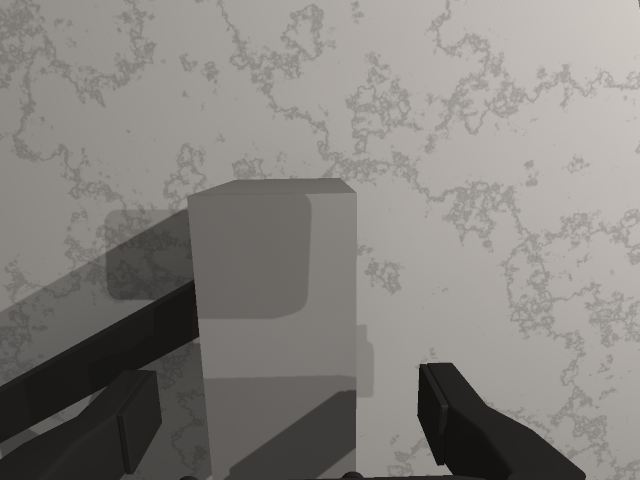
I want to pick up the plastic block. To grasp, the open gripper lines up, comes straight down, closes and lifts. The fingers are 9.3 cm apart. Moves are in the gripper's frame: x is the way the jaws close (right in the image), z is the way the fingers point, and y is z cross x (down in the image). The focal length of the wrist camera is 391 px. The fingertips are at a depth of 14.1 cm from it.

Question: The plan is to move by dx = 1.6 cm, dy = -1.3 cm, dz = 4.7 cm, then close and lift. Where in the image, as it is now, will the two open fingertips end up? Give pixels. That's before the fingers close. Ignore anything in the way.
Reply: (230, 311) and (427, 306)

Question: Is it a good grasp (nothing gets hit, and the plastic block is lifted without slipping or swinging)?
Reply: No

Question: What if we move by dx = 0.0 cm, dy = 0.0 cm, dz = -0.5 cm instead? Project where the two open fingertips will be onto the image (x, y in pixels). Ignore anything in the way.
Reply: (154, 404) and (421, 397)

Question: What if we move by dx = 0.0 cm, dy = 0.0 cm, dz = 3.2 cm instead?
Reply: (187, 352) and (399, 347)

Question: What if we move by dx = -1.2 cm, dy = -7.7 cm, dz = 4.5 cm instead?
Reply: (152, 174) and (369, 170)

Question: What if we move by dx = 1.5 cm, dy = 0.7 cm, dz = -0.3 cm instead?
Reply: (201, 418) and (461, 411)

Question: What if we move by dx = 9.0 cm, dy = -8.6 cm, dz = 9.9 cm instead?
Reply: (372, 149) and (536, 146)

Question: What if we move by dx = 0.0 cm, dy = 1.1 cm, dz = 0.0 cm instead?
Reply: (162, 422) and (416, 415)

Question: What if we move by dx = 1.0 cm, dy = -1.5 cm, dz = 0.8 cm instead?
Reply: (191, 346) and (440, 340)
